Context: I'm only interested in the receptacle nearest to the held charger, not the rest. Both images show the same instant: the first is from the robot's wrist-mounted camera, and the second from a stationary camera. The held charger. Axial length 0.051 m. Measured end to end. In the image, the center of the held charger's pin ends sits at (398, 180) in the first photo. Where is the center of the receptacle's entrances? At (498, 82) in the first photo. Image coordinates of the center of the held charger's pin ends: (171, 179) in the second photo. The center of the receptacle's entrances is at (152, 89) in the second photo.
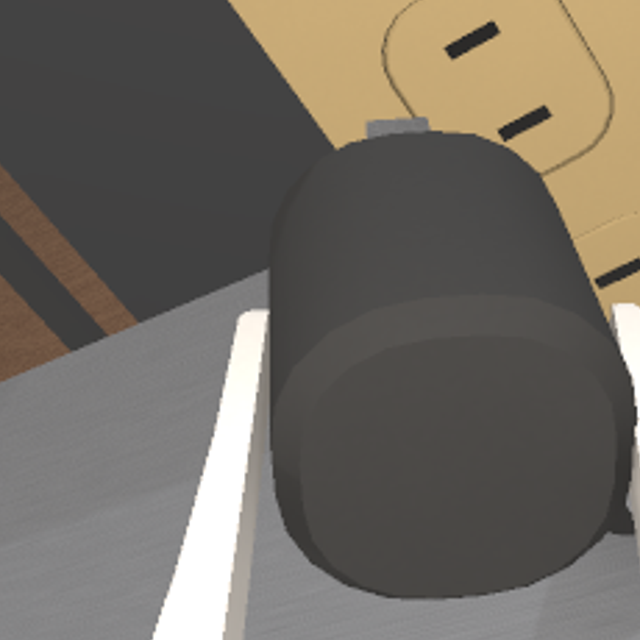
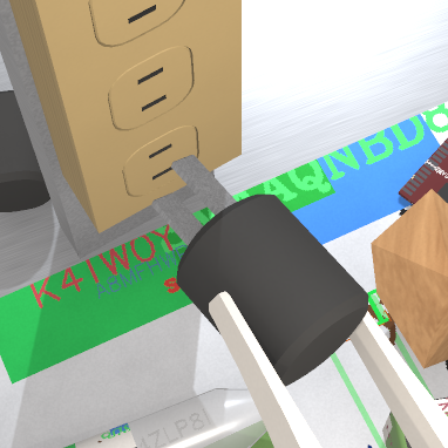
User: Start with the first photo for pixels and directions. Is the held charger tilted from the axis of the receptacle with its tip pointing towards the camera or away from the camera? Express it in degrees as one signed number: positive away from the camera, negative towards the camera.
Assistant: +4
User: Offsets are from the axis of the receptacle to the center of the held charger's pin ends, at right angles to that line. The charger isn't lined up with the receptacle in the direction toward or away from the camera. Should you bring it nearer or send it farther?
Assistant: Farther
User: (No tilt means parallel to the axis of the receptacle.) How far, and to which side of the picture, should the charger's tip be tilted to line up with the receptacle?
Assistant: 7° to the right
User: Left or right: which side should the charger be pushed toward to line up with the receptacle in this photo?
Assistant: right
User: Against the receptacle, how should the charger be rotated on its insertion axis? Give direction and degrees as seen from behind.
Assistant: Anticlockwise 30°
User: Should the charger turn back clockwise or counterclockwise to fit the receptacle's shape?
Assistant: counterclockwise
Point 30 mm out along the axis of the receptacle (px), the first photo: (507, 209)
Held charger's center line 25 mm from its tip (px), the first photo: (422, 298)
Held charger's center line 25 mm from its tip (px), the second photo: (243, 259)
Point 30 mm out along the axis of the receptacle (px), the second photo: (218, 187)
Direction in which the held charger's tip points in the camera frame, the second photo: [-0.62, -0.70, 0.35]
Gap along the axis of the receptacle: 25.4 mm
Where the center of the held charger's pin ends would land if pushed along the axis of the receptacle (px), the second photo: (115, 94)
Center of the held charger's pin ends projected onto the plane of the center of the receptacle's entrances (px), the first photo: (404, 77)
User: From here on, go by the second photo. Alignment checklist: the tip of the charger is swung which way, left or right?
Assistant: left
